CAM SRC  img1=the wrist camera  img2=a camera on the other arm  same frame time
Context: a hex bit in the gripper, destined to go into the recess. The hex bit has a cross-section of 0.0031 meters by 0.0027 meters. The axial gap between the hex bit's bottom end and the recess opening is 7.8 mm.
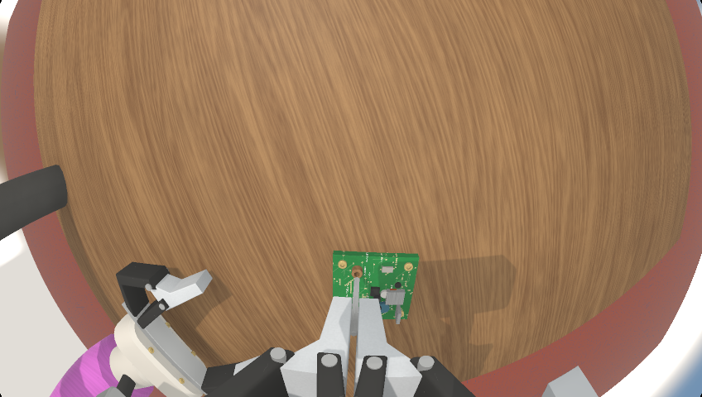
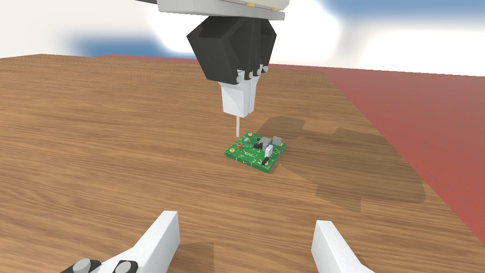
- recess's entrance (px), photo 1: [357, 274]
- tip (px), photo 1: [356, 279]
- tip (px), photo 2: [237, 136]
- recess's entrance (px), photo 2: [239, 143]
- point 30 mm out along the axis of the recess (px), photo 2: [240, 116]
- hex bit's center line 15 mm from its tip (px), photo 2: [237, 122]
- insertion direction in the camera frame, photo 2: [-0.03, 0.84, 0.55]
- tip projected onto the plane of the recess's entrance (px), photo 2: [237, 143]
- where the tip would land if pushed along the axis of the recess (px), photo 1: [357, 270]

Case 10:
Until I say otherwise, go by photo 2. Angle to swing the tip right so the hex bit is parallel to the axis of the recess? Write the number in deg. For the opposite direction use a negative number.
0

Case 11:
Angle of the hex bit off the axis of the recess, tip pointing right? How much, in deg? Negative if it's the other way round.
0

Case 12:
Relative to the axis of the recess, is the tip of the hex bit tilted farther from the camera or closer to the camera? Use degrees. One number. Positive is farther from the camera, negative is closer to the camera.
0

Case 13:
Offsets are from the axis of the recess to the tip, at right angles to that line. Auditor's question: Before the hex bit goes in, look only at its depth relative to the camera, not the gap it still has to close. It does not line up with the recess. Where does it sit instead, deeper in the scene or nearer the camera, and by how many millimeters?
Deeper in the scene, 1.3 mm

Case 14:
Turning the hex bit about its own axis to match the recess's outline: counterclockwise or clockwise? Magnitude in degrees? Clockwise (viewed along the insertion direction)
Unclear from this view: probably between 36 degrees clockwise and 11 degrees counterclockwise. I'd look again from closer, or from another side.
